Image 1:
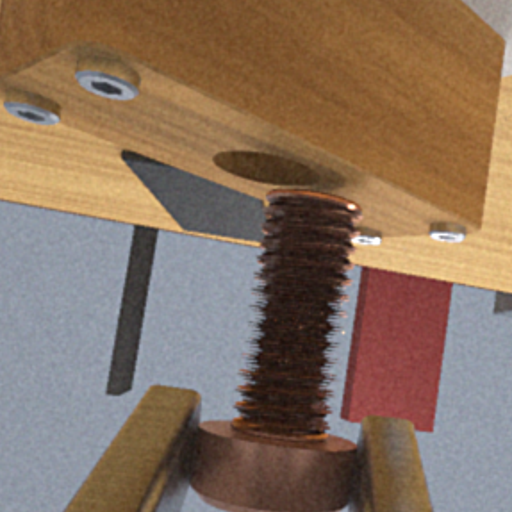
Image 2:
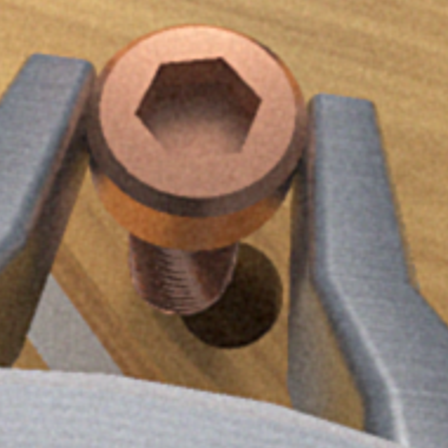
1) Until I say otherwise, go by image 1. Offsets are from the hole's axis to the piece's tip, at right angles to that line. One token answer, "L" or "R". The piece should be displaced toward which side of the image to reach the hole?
L

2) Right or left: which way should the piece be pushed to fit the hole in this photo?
It should be pushed to the left.

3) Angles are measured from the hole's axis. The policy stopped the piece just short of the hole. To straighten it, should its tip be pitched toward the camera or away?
Its tip should be pitched away from the camera.

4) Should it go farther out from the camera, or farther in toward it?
Farther in toward the camera, 1.9 mm.

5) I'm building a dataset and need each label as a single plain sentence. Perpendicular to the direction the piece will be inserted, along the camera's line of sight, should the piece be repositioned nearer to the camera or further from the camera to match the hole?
It should be repositioned nearer to the camera.
